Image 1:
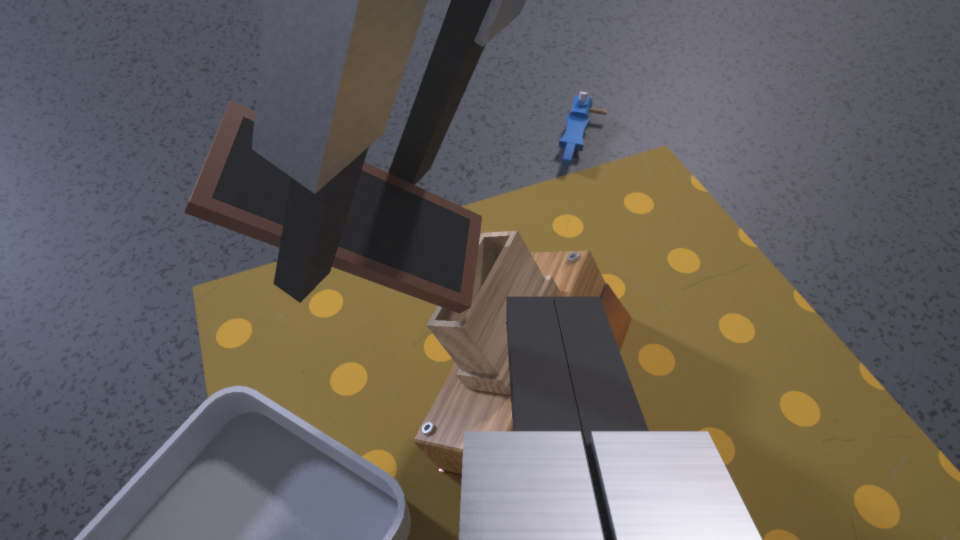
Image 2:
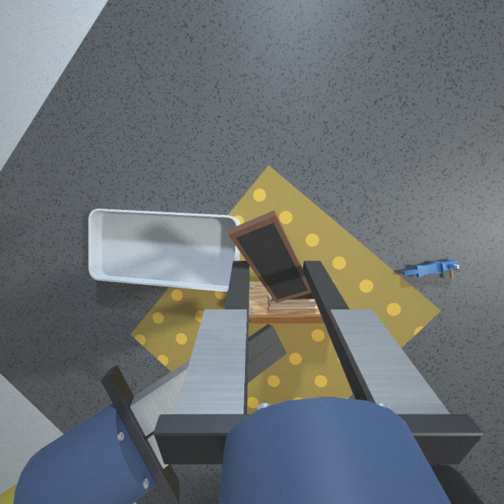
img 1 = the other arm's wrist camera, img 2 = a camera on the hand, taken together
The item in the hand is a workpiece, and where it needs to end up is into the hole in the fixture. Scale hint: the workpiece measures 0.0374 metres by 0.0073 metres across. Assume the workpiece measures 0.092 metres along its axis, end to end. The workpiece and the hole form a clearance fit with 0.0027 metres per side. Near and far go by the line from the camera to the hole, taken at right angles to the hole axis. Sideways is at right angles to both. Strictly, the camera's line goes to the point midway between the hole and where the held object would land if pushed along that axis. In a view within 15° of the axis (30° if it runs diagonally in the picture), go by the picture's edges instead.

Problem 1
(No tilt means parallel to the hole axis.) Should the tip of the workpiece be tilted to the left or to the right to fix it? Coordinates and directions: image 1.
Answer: The tip should be tilted to the left.
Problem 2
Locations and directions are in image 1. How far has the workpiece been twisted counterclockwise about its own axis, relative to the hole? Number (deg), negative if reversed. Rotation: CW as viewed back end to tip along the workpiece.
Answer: 8
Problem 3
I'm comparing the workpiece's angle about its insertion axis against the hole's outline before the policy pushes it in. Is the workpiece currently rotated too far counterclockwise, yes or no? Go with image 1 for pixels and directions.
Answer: Yes.
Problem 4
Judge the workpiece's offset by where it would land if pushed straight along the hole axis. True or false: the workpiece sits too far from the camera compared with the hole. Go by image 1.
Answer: False
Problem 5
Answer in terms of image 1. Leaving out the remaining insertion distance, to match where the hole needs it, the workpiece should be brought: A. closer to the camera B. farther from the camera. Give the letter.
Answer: B
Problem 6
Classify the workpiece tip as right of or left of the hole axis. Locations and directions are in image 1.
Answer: Right
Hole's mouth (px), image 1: [473, 276]
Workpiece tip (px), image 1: [471, 263]
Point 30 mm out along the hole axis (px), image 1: [433, 216]
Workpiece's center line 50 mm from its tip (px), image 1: [342, 210]
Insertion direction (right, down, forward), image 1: [0.44, 0.69, 0.57]
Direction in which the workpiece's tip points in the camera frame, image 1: [0.82, 0.34, 0.45]
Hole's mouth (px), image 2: [293, 293]
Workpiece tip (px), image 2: [293, 294]
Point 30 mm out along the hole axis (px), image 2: [294, 285]
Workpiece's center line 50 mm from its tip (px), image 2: [273, 260]
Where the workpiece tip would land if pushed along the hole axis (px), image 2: [293, 296]
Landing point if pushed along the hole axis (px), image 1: [480, 276]
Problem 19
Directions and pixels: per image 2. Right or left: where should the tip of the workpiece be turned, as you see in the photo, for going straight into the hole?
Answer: left
